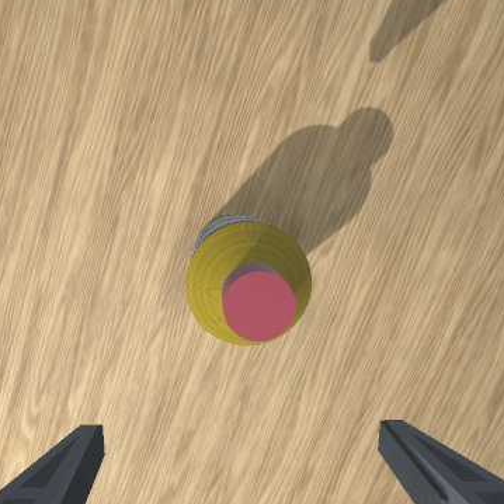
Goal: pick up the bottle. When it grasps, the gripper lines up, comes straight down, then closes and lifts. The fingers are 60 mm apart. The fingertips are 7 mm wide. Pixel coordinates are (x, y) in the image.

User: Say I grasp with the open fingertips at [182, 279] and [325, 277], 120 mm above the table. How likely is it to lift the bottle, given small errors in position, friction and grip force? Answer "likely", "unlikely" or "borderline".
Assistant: borderline
